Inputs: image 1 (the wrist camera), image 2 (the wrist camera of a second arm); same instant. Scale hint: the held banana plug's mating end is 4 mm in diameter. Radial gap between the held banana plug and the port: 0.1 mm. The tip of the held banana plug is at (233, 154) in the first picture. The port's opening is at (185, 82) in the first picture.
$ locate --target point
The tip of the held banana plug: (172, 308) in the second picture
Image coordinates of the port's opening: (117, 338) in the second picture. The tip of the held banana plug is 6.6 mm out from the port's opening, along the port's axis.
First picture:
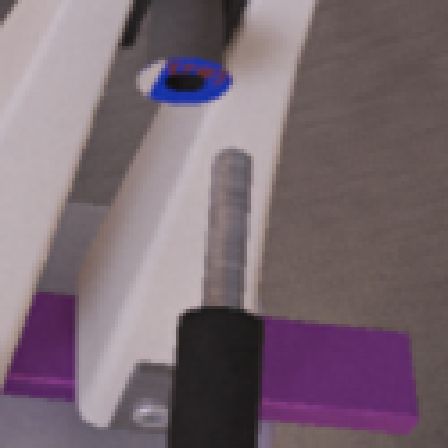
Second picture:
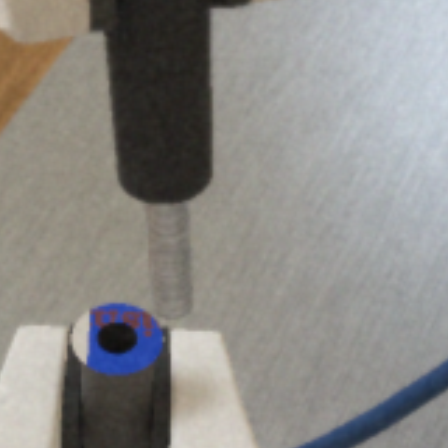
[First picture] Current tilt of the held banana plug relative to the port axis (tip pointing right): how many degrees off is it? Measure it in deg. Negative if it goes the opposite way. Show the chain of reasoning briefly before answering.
Tip at (233, 154)
20 mm back along its center line: (219, 342)
If it were straight, that would be at (233, 345)
The difference has a component of 13.4 px left
At about 10.76 px/mm, that's 13.4 / 10.76 = 1.2 mm
Its tail end leans asin(1.2 / 20) = 3° that way, so its tip points right
Answer: 3

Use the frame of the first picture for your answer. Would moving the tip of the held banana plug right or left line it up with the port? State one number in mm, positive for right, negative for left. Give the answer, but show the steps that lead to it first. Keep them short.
Tip at (233, 154), port at (185, 82)
Gap along the axis ≈ 6.6 mm
Pushed straight in, it lands at (233, 95)
Its miss has a component of 48.3 px right
Scale that way ≈ 10.14 px/mm
Offset = 48.3 / 10.14 = 4.8 mm
Answer: -4.8

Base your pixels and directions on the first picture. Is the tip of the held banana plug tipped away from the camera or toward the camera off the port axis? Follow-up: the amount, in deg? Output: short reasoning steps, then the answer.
If it were straight, the held banana plug would be seen about 64° from end-on
It's seen about 61° from end-on
Its tail end leans 64 - 61 = 3° toward the camera, so its tip points away from the camera
Answer: away, 3°

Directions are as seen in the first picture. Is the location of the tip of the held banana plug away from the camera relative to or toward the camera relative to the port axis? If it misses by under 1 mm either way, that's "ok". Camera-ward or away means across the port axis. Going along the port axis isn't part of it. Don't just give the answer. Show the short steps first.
The first picture: tip at (233, 154), port at (185, 82)
The second picture: tip at (172, 308), port at (117, 338)
Let g be the gap along the axis, d the offset away from the first picture's camera, and s the offset to the right in the first picture
s ≈ 4.8 mm
In the first picture it looks 7.1 mm out along the axis: 0.87 g + 0.49 d - 0.01 s = 7.1
In the second picture it looks 2.9 mm out along the axis: 0.62 g - 0.75 d + 0.2 s = 2.9
Solving: g = 6.6 mm, d = 2.9 mm
Answer: away

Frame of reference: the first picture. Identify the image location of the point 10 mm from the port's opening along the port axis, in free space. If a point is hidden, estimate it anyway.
(183, 173)

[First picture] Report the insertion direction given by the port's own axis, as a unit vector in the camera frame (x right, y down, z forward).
[0.04, -0.93, 0.36]

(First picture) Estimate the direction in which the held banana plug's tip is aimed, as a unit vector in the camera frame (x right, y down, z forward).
[0.10, -0.92, 0.39]

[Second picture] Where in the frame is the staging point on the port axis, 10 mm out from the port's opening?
(117, 273)

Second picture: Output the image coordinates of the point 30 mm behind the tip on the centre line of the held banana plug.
(158, 60)

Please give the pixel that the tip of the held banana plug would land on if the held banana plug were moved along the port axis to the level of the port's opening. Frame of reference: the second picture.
(170, 350)

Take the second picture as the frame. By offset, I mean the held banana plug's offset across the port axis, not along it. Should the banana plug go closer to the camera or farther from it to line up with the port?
Farther

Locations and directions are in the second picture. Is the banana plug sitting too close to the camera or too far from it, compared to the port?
Too close

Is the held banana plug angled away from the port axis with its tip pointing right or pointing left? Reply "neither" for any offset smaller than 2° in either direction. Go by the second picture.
right
